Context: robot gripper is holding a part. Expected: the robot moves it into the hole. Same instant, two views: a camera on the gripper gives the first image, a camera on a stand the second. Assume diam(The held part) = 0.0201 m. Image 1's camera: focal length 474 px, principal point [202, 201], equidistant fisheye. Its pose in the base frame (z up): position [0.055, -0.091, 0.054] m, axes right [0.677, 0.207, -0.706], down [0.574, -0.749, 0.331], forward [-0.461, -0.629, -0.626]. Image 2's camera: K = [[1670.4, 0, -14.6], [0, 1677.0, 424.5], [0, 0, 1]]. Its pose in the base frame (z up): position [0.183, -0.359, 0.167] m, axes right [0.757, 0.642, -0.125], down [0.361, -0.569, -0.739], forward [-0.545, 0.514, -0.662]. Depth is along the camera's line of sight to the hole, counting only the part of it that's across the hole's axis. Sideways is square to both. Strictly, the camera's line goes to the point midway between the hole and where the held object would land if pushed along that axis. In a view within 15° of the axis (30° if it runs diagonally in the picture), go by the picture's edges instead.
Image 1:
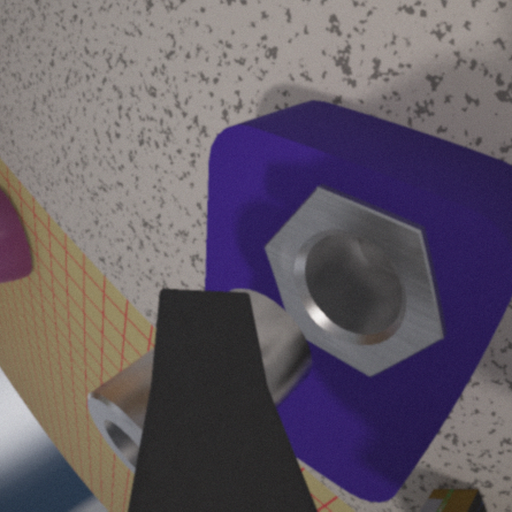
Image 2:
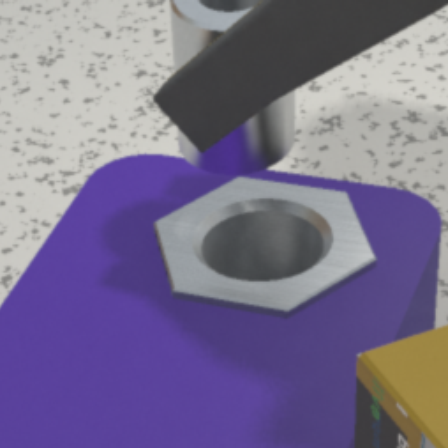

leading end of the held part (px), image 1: [262, 339]
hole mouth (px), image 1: [347, 290]
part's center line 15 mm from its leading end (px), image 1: [200, 394]
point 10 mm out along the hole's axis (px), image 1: [318, 316]
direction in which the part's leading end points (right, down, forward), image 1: [0.69, -0.40, 0.61]
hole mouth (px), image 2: [262, 238]
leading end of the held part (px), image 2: [236, 138]
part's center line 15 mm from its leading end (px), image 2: [234, 65]
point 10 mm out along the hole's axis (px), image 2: [261, 192]
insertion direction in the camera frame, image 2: [0.13, 0.74, 0.66]
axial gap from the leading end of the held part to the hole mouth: 0.021 m
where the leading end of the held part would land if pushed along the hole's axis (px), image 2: [239, 237]
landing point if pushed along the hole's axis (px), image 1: [329, 283]
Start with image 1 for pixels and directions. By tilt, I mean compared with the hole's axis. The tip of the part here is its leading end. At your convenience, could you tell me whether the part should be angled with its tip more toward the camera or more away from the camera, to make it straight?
Away
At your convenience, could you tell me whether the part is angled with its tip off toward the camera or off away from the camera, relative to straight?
Toward
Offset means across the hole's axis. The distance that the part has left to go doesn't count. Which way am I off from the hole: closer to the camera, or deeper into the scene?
Deeper into the scene.
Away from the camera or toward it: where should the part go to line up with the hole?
Toward it
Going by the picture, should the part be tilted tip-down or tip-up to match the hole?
tip-down
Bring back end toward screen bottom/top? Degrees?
Toward screen top, 3.0°
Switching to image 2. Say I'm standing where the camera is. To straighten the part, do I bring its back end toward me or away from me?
Away
